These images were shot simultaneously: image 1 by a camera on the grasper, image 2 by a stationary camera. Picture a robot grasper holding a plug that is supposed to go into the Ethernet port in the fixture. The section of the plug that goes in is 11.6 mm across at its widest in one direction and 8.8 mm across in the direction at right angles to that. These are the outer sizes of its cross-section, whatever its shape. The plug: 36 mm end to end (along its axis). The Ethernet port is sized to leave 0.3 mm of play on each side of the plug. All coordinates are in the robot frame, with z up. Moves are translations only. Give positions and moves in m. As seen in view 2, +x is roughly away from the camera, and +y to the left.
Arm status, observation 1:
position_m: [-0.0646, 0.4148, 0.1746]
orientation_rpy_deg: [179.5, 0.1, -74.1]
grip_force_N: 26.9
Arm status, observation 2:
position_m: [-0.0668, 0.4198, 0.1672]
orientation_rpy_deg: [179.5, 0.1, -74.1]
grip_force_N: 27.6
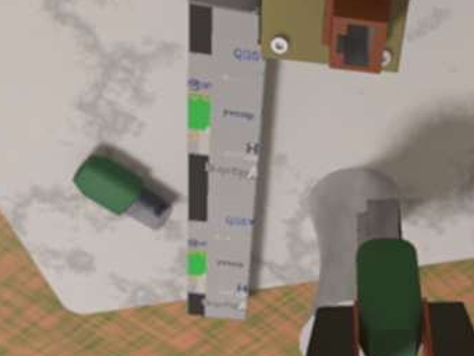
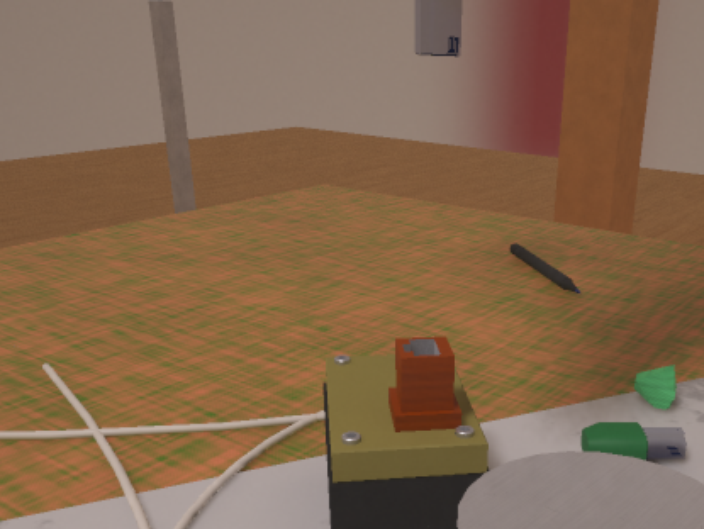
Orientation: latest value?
[179.5, 0.1, -74.1]

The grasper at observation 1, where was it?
[-0.0646, 0.4148, 0.1746]

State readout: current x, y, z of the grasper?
[-0.0668, 0.4198, 0.1672]
